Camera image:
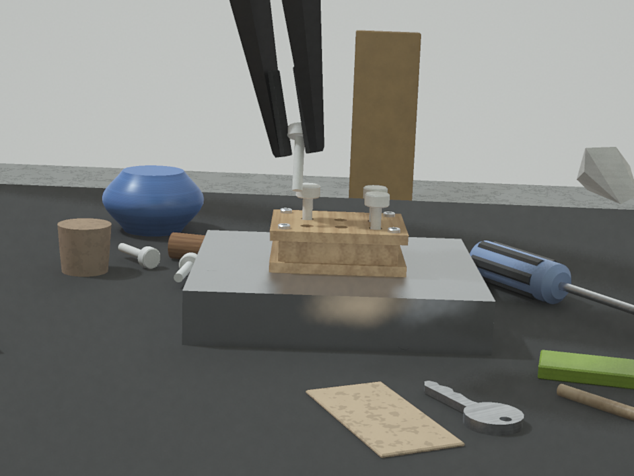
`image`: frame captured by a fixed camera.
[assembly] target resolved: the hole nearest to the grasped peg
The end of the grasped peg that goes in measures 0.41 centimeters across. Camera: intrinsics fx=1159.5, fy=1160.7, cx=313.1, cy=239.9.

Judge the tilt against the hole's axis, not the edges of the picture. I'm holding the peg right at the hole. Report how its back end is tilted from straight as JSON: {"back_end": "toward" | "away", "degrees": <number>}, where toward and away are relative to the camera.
{"back_end": "away", "degrees": 25}

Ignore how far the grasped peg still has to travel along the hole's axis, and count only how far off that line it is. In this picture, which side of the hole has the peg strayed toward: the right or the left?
It has strayed toward the left.

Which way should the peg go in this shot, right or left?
It should go right.
